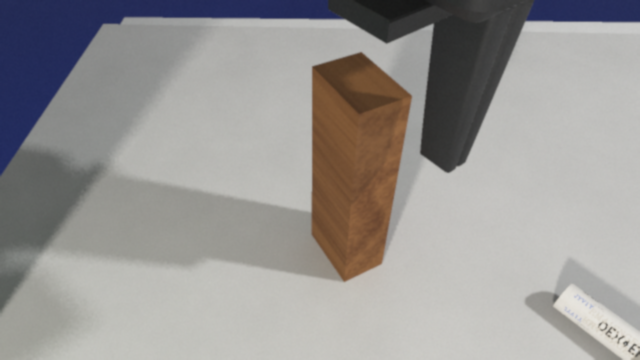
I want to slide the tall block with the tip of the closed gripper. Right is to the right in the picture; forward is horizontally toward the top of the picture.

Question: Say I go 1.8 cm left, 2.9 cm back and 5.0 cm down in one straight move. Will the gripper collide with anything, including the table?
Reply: No.
